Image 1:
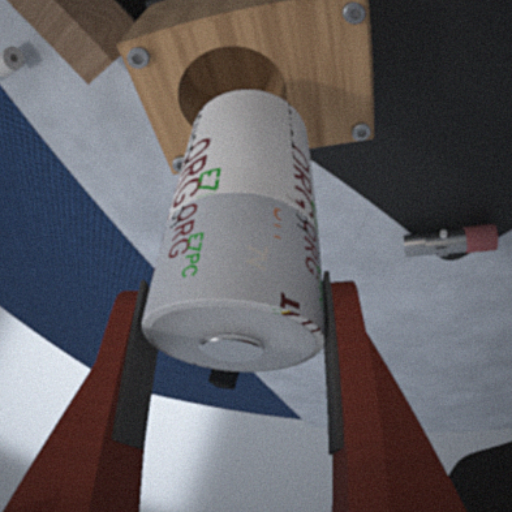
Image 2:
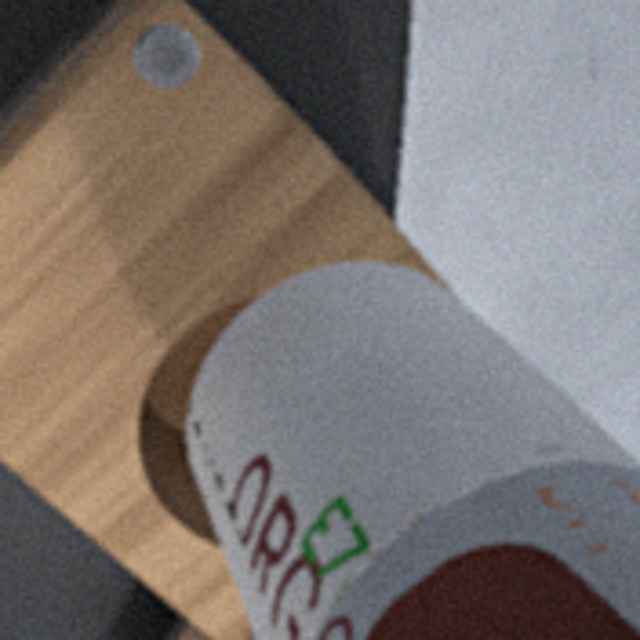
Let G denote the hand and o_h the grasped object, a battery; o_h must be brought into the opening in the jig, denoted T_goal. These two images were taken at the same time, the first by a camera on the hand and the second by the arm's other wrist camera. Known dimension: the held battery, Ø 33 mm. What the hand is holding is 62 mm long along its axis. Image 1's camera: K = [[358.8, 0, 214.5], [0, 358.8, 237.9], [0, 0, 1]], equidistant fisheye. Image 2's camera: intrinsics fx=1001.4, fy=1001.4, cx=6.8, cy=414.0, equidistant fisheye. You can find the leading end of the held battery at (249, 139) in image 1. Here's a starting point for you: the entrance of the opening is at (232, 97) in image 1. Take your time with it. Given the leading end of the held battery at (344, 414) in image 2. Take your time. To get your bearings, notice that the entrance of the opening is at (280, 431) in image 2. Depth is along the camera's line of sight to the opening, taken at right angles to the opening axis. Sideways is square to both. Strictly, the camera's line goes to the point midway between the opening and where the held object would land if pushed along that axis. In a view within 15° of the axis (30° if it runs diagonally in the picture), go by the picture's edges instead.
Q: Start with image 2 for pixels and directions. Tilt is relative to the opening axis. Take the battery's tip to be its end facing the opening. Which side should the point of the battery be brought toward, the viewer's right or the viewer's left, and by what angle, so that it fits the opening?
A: The viewer's right, 3°
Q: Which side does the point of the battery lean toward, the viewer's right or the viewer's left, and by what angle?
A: The viewer's left, 3°
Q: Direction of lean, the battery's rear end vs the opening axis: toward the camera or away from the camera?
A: away
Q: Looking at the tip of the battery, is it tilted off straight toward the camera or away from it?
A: Toward
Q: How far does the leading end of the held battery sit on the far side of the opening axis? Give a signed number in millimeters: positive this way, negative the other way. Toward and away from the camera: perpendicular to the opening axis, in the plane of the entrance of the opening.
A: -5.0
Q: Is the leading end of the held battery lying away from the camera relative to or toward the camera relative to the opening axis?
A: toward
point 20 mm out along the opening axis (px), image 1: (234, 130)
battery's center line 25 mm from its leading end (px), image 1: (244, 200)
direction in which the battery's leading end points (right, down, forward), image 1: [0.11, -0.78, 0.62]
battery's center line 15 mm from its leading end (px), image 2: (396, 491)
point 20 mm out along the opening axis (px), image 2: (315, 515)
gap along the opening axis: 13.1 mm
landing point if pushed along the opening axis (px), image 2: (317, 368)
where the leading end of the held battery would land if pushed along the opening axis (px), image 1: (246, 117)
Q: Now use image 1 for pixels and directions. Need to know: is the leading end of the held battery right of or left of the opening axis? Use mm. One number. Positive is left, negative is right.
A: -3.9
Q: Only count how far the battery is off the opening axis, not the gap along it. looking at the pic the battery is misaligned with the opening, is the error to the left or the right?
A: to the right
